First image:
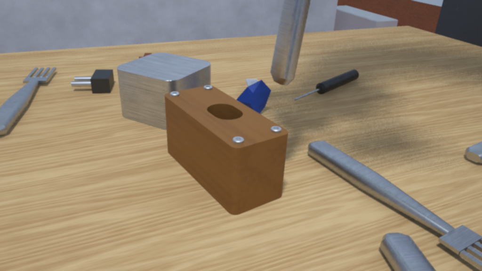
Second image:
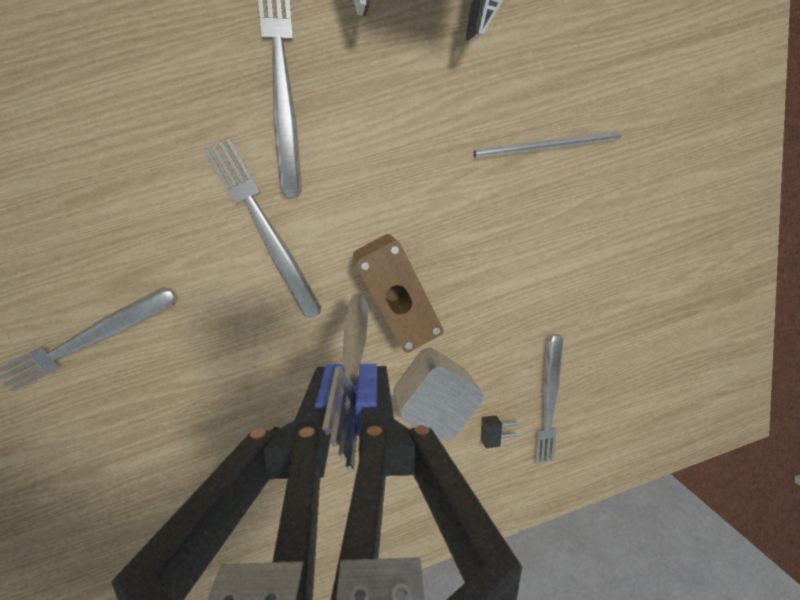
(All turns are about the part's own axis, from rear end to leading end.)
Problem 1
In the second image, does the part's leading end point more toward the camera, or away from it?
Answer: Away
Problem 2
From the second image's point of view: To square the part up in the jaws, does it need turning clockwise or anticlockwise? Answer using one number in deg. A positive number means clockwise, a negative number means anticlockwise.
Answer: 24
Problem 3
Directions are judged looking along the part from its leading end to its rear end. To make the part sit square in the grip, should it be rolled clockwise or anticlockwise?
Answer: Anticlockwise
